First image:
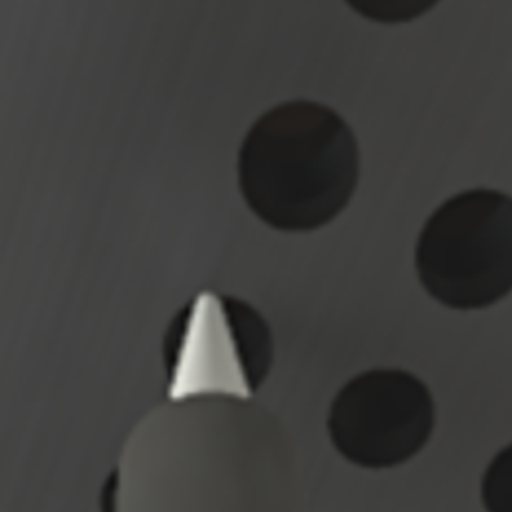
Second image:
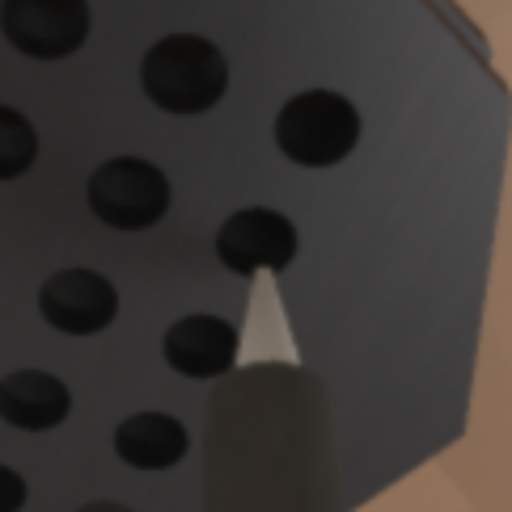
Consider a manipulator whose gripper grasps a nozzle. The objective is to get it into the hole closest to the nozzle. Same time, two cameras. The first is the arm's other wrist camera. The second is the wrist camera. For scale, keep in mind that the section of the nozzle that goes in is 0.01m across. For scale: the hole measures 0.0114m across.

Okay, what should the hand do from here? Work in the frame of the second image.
Move the nozzle 1 mm to the left and 5 mm toward the viewer. Then slide it straight in.
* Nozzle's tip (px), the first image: (208, 304)
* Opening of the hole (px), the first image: (218, 351)
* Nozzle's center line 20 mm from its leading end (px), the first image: (210, 406)
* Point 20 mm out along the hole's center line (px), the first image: (219, 454)
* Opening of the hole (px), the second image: (256, 243)
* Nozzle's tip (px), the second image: (263, 273)
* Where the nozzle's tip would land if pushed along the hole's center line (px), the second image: (263, 273)
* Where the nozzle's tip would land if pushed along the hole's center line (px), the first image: (208, 303)
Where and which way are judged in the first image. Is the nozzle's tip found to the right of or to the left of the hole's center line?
Left
